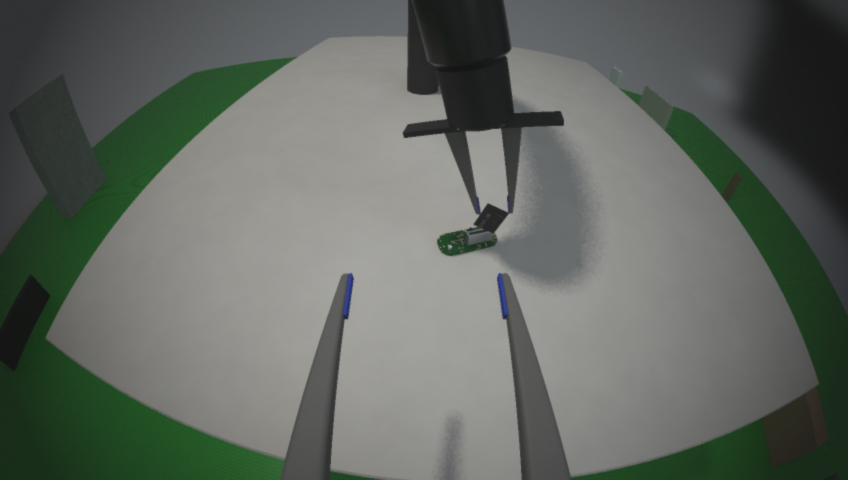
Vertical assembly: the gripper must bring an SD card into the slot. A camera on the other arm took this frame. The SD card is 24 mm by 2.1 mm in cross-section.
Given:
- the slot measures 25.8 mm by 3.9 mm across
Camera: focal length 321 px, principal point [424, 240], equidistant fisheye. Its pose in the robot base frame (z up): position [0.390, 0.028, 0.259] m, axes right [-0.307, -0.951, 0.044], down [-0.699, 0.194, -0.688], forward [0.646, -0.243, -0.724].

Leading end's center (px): [483, 228]
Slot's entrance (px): [479, 231]
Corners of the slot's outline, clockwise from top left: [468, 232], [489, 228], [491, 230], [469, 235]
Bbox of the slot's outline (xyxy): [468, 228, 491, 235]
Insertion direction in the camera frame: [-0.04, 0.69, 0.72]
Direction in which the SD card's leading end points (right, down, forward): [-0.34, 0.61, 0.72]
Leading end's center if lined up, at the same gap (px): [481, 225]
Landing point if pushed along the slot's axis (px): [482, 235]
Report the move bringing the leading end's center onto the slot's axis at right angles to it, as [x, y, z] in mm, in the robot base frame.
[5.6, 0.0, 0.0]
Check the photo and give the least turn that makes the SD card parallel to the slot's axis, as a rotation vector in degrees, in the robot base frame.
[-15, 8, 0]
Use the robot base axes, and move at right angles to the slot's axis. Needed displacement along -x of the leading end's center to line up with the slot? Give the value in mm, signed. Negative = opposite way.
-5.6
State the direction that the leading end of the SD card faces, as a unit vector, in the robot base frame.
[0.14, 0.26, -0.95]
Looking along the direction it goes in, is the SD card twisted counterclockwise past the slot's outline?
No.
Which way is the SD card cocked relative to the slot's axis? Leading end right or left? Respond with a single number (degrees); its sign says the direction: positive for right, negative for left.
-17.3
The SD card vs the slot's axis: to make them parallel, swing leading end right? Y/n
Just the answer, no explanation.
Yes
